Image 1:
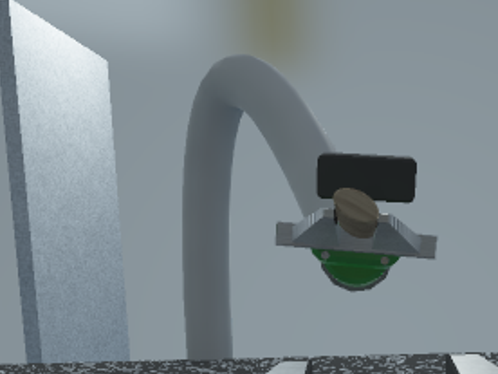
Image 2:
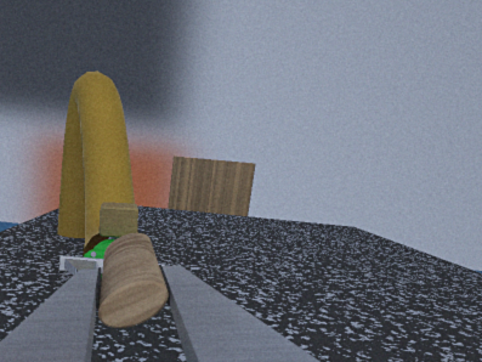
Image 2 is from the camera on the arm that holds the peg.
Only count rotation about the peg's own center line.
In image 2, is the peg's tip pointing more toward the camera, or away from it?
away

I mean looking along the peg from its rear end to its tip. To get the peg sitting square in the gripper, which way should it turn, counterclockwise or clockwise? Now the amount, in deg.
clockwise, 23°

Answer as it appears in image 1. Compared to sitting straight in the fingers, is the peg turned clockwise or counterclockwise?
clockwise
